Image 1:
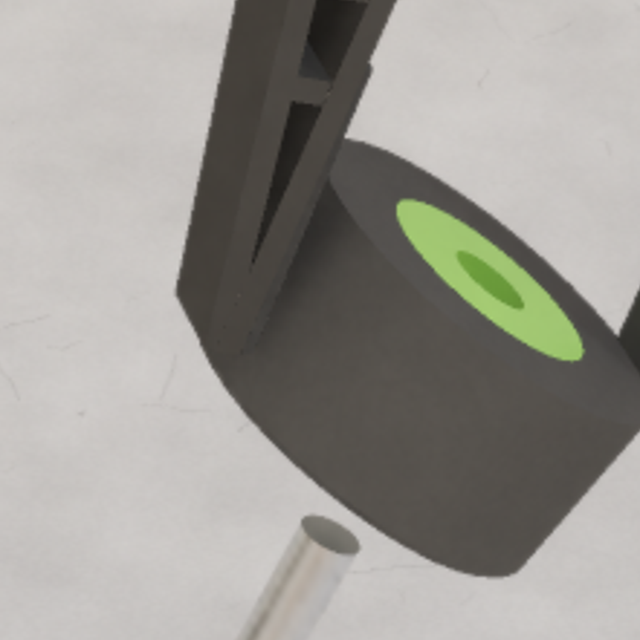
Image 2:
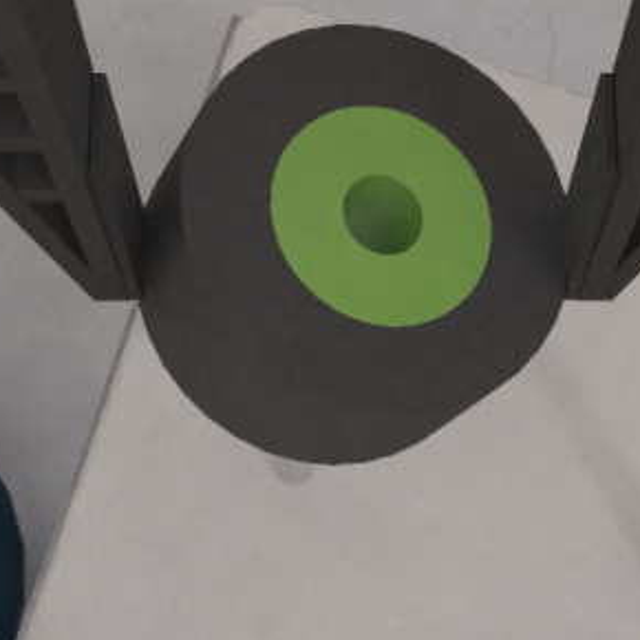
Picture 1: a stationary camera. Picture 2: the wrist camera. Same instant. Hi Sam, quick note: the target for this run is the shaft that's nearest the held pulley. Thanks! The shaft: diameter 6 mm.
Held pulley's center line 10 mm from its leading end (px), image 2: (350, 249)
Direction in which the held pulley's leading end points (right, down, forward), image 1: [-0.63, 0.75, 0.17]
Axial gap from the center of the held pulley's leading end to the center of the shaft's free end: 10 mm
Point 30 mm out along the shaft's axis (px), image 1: (480, 267)
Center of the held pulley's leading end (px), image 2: (317, 284)
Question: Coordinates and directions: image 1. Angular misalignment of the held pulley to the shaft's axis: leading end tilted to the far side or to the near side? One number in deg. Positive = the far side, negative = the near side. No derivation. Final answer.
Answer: -7.2
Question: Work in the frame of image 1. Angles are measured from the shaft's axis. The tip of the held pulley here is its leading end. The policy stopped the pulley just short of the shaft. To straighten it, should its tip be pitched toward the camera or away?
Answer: Its tip should be pitched away from the camera.
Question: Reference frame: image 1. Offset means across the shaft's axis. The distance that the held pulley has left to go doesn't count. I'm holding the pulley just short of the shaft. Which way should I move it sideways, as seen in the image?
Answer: Right.
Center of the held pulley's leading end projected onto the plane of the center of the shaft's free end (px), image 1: (304, 529)
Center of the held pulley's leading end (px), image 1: (355, 437)
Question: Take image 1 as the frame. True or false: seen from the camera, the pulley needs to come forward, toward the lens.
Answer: False
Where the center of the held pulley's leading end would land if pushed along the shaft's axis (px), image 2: (309, 318)
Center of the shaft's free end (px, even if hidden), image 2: (336, 318)
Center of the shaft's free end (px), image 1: (330, 535)
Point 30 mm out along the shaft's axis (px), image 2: (368, 208)
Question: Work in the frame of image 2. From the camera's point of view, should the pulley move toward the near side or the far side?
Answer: Toward the far side.
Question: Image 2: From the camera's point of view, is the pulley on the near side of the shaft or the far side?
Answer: The near side.
